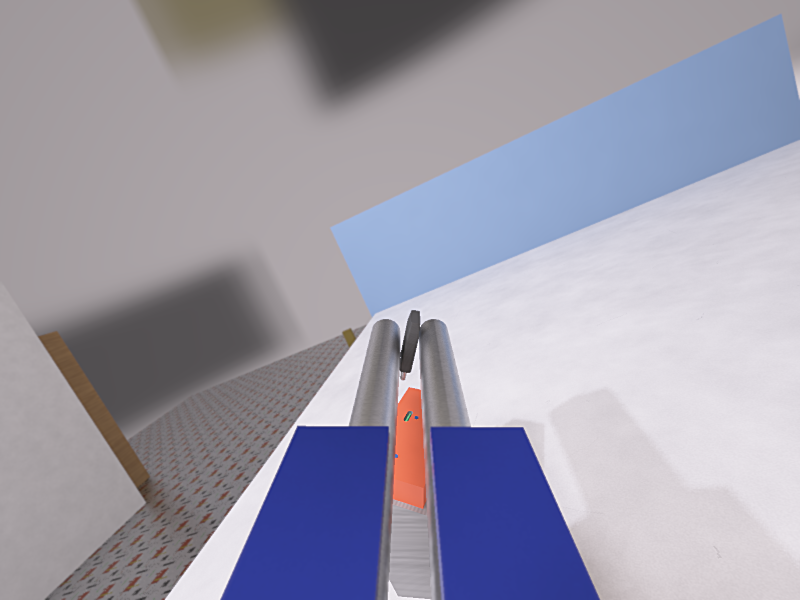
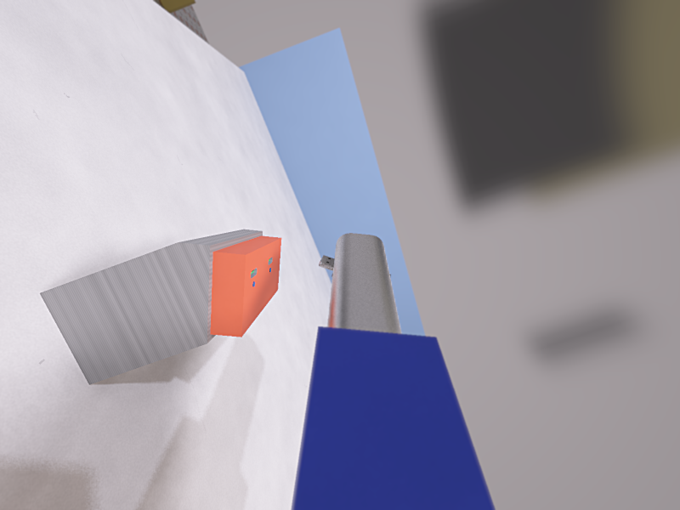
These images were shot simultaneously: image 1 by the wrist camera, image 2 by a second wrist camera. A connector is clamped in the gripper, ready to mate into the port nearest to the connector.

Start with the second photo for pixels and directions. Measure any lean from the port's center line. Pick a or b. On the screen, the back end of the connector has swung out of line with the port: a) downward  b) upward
a

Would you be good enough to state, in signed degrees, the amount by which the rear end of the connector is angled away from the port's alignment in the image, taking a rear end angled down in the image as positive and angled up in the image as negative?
+13°

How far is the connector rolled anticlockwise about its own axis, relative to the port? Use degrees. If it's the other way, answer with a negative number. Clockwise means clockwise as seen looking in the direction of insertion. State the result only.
20

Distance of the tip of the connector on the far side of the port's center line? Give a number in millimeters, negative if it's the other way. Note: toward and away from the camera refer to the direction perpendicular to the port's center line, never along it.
-0.9

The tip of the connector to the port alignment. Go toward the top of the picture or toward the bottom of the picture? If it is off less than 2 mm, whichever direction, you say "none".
down

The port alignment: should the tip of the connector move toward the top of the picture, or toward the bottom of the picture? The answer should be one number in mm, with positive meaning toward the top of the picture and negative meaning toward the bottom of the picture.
-2.4
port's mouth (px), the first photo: (408, 416)
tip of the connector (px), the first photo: (402, 374)
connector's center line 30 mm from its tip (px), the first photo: (414, 320)
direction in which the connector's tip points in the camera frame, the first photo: [-0.17, 0.86, 0.48]
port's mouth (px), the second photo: (270, 260)
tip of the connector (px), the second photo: (320, 260)
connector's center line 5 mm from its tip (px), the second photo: (331, 263)
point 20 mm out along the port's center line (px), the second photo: (314, 265)
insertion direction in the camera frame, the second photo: [-0.99, -0.10, -0.03]
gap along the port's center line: 22.5 mm
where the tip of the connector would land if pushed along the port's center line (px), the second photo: (270, 255)
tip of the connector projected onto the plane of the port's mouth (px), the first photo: (402, 415)

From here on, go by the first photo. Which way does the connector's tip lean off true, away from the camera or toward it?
Away

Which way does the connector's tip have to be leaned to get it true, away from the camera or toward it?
Toward
